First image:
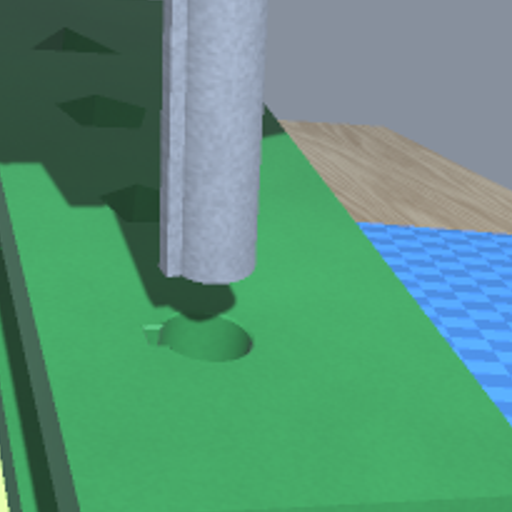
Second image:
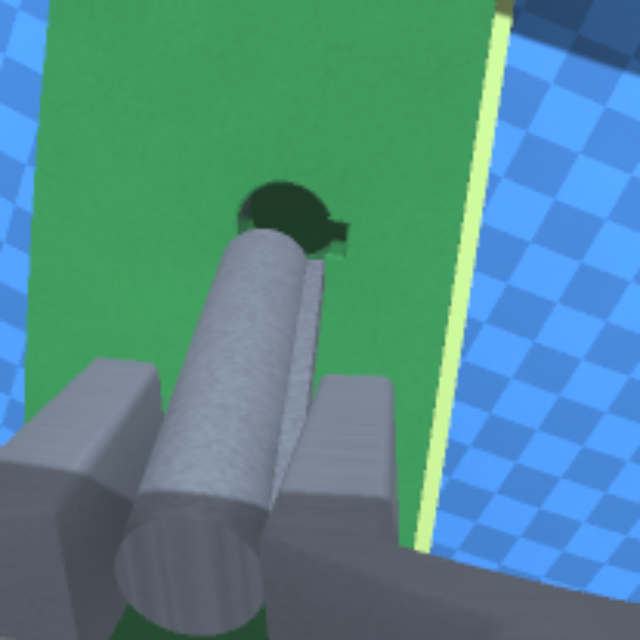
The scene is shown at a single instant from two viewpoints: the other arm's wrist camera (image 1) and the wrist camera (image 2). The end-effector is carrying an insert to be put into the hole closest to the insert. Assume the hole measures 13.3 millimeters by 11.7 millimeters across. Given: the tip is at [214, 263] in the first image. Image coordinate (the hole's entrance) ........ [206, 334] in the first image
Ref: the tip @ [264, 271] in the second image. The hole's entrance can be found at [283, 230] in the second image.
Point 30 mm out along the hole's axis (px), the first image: [243, 111]
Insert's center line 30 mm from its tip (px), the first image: [222, 32]
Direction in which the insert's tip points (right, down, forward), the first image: [-0.04, 0.92, 0.39]
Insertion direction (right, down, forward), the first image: [-0.15, 0.92, 0.36]
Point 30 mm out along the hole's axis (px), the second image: [224, 323]
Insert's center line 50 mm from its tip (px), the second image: [208, 501]
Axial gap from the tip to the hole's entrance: 0.89 cm
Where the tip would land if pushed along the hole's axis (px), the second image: [280, 246]
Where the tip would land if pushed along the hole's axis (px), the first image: [203, 326]
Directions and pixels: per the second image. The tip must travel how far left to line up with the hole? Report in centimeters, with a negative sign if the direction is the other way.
-0.05
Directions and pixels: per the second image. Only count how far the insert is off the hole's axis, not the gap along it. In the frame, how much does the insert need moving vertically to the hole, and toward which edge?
2.1 mm, toward the top edge
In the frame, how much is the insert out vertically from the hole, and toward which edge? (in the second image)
2.1 mm, toward the bottom edge
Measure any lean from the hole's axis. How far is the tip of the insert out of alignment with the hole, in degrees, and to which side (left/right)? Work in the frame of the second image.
7 degrees, left
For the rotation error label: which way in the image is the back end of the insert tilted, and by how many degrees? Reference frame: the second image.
Right, 7°
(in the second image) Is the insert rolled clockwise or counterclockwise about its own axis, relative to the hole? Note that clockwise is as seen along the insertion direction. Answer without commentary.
Counterclockwise
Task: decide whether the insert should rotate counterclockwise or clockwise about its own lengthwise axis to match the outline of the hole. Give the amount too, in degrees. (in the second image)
Clockwise, 9 degrees
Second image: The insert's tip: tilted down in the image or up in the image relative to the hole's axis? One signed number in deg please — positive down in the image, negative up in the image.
-1
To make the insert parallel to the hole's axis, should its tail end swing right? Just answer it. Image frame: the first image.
Yes
